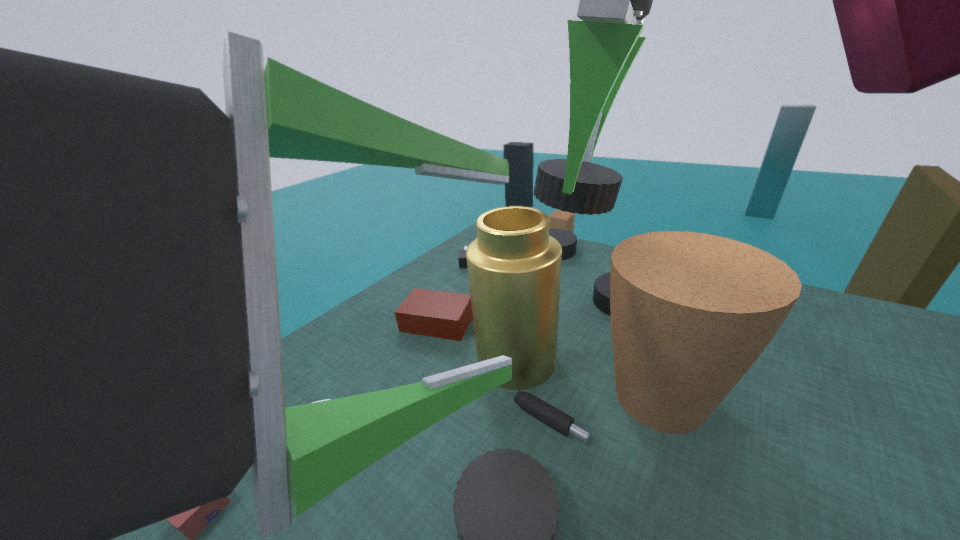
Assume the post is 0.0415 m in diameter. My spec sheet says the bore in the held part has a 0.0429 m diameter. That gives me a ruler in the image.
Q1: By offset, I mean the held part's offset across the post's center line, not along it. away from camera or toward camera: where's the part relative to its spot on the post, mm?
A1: away from camera, 21.5 mm

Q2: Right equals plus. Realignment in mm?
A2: -34.5 mm

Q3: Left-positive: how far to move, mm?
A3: 34.5 mm

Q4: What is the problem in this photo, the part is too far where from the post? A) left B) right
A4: B

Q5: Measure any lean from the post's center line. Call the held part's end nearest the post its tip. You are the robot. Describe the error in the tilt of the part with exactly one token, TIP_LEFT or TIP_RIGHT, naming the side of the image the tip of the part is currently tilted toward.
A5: TIP_LEFT

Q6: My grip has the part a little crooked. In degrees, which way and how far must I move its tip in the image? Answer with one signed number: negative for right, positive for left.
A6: -9°
